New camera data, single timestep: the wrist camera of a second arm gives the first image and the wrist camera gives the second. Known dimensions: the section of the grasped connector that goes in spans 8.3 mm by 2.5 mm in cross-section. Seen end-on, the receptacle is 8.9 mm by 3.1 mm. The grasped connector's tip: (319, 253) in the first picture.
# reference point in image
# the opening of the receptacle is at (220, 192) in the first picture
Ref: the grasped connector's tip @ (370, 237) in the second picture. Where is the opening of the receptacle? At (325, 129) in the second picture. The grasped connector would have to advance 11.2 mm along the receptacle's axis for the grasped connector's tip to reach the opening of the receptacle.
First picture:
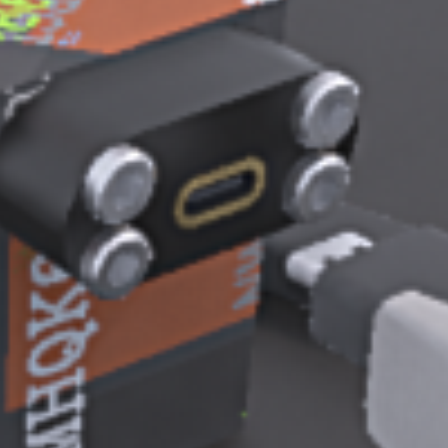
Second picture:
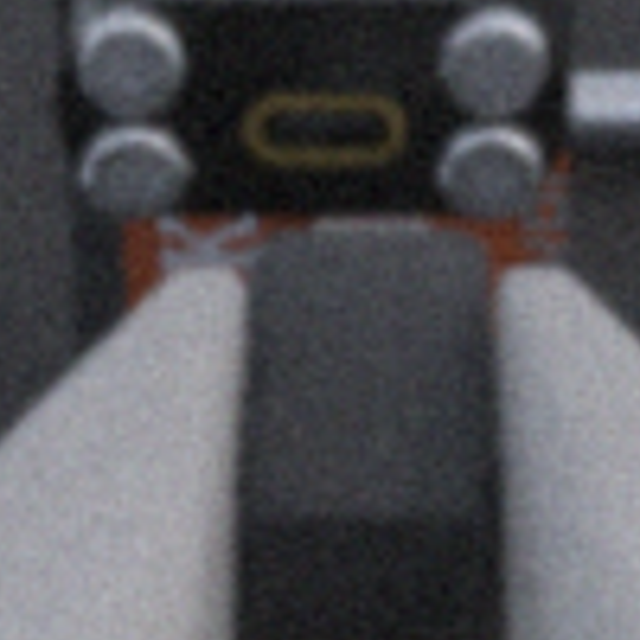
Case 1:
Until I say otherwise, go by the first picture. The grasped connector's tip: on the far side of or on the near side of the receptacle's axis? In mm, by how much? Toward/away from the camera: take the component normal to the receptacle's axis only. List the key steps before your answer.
The first picture: tip at (319, 253), receptacle at (220, 192)
The second picture: tip at (370, 237), receptacle at (325, 129)
Let g be the gap along the axis, d the offset away from the first picture's camera, and s the offset downward in the first picture
s ≈ -0.1 mm
In the first picture it looks 10.9 mm out along the axis: 0.75 g + 0.67 d = 10.9
In the second picture it looks 3.1 mm across the axis (right is positive): 0.79 d - 0.61 s = 3.1
Solving: g = 11.1 mm, d = 3.8 mm
Answer: far side, 3.8 mm
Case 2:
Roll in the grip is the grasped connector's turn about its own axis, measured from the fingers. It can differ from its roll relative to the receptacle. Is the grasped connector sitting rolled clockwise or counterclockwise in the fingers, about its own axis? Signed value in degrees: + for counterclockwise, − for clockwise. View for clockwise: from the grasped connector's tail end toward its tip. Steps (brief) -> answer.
Across its tip, its midline runs from (318, 265) to (320, 241)
Square in the fingers, that would run from (318, 265) to (320, 241)
So it's rolled about 0°
Answer: 0
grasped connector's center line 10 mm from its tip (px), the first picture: (392, 293)
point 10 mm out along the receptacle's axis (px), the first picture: (288, 235)
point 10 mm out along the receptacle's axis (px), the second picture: (323, 196)
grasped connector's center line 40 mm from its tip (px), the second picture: (369, 556)
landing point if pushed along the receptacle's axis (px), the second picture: (370, 160)
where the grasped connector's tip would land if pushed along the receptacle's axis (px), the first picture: (243, 206)
